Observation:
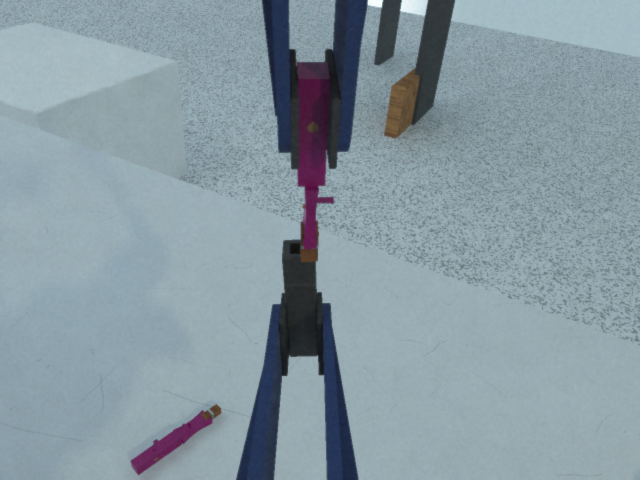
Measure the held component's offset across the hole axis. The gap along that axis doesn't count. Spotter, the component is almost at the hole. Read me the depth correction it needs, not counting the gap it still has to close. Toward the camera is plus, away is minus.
-6.8 mm
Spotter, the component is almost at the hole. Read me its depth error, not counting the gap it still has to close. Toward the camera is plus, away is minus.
+6.8 mm
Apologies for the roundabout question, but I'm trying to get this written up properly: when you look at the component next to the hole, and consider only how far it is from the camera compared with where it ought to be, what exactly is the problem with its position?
It's too close to the camera
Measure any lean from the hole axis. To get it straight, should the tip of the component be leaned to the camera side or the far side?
Lean it 12° to the camera side.
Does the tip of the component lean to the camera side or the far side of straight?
It leans to the far side, by 12°.
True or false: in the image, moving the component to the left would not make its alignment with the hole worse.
True
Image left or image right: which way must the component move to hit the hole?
Image left
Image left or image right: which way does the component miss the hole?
Image right
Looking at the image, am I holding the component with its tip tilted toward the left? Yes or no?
Yes
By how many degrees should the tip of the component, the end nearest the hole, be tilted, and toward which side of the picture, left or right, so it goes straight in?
2° to the right
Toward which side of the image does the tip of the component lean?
Left
